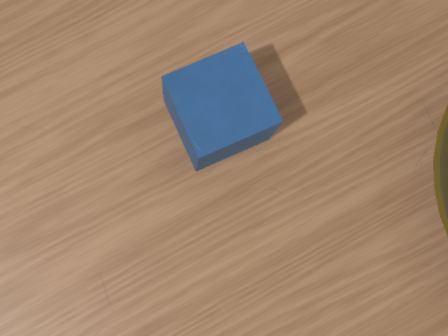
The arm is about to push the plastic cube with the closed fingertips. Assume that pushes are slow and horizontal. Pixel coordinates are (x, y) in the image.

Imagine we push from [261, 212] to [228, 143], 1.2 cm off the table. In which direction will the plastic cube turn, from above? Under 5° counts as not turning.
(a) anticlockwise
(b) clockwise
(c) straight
c
